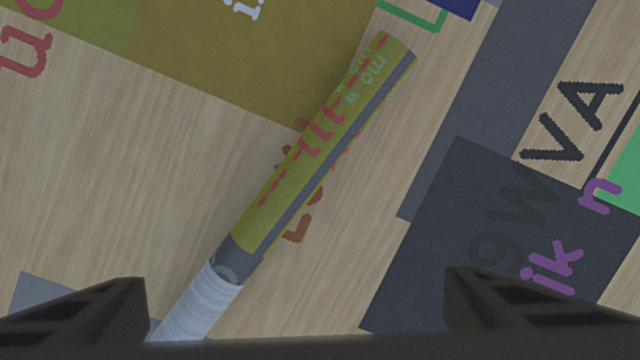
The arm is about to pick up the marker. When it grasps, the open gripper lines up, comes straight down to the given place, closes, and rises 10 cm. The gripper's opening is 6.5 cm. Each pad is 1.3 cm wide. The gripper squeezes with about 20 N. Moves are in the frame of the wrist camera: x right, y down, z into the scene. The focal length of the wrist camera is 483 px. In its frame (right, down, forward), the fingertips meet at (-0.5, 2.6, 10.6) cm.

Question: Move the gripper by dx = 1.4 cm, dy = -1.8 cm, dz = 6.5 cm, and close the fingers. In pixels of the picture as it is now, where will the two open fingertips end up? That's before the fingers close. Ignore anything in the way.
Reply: (252, 205) and (435, 199)

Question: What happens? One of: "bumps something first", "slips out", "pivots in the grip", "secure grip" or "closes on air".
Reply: bumps something first

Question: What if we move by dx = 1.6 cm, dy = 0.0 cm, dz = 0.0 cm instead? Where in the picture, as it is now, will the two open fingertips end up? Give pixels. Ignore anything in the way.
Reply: (222, 302) and (516, 292)

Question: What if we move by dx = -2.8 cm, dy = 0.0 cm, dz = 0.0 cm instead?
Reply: (21, 302) and (317, 292)

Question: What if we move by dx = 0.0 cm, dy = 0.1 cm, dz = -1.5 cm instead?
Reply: (120, 328) and (462, 316)

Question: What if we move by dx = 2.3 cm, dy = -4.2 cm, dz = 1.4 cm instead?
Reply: (259, 118) and (518, 111)

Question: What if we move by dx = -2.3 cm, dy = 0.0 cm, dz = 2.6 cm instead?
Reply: (99, 278) and (336, 270)
